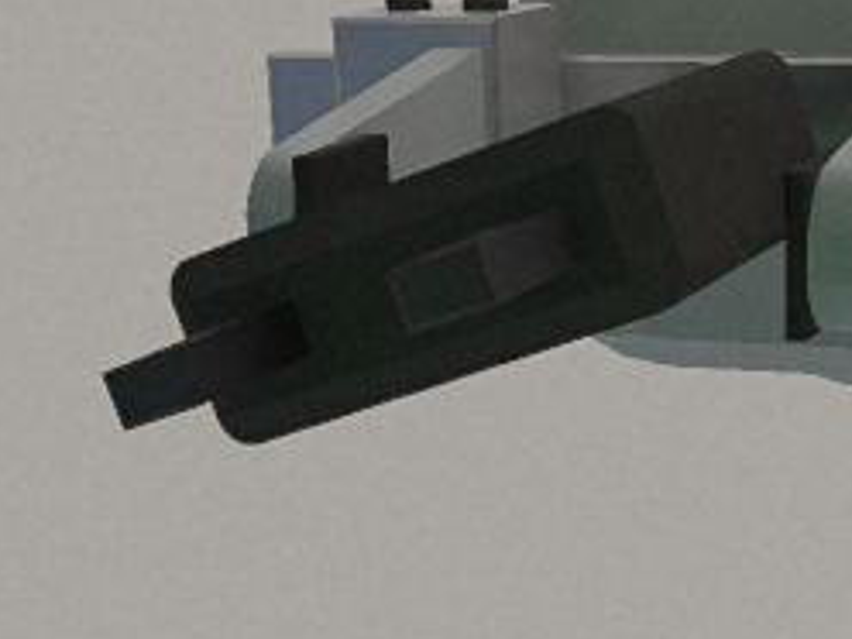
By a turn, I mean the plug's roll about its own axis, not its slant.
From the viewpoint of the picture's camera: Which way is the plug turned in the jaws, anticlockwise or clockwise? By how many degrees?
Anticlockwise, 19 deg
